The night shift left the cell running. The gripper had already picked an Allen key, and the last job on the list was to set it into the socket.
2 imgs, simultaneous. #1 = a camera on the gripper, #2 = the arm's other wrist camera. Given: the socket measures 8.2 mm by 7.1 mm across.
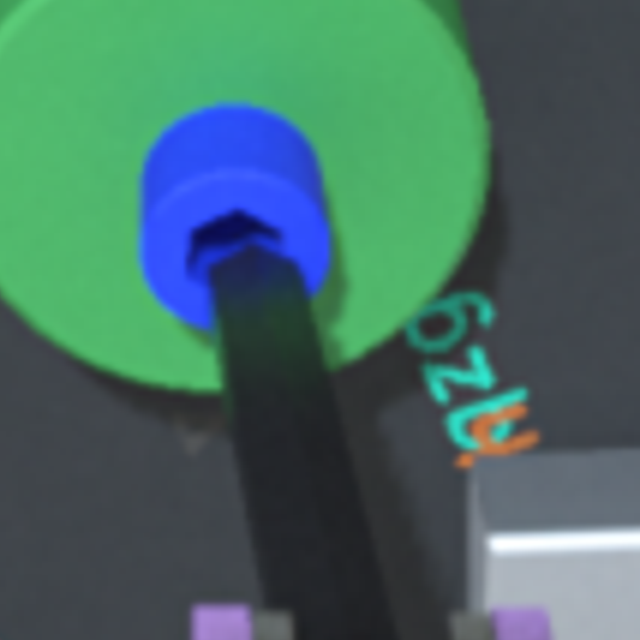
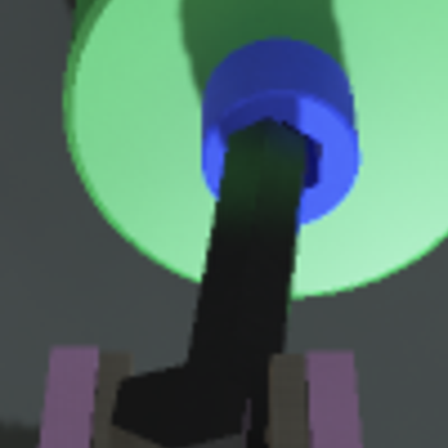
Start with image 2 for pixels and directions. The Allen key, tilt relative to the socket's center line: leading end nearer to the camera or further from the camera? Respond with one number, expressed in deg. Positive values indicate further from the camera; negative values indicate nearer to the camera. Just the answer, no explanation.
0.3

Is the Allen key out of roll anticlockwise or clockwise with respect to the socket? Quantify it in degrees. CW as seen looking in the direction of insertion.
2.2° anticlockwise

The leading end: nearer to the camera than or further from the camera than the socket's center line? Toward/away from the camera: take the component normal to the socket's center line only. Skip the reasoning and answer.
Nearer
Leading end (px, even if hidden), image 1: [252, 284]
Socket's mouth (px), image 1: [235, 255]
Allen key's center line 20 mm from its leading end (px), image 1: [288, 443]
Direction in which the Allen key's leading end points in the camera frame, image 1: [-0.09, -0.46, 0.88]
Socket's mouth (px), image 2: [280, 162]
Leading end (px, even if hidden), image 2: [267, 153]
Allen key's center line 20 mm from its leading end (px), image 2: [249, 276]
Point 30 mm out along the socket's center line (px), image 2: [288, 356]
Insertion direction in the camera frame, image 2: [0.00, -0.48, 0.88]
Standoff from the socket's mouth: 1 mm
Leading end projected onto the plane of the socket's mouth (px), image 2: [267, 145]
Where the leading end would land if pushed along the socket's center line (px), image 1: [251, 273]

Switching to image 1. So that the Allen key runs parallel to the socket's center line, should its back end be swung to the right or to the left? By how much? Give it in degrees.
5.0° left

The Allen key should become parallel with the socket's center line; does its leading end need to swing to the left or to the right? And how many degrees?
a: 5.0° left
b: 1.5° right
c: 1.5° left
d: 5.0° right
d
